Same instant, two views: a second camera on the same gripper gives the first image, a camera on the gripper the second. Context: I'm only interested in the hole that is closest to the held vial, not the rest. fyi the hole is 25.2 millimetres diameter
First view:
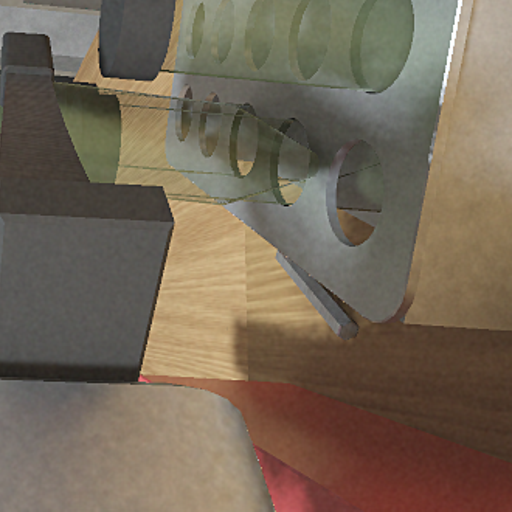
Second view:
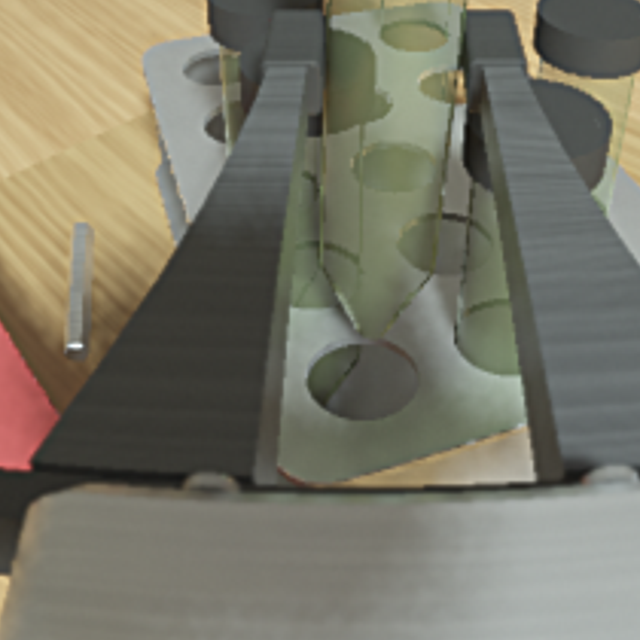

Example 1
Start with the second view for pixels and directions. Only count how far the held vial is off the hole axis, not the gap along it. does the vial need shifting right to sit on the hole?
no
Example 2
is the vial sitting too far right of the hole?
yes
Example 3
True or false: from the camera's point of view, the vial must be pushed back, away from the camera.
False
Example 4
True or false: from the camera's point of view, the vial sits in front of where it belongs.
False
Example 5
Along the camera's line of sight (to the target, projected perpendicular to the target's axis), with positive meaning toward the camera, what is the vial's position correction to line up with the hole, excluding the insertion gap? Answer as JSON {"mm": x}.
{"mm": 8}
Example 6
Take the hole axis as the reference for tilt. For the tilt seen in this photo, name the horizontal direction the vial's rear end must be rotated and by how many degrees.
Left, 2°
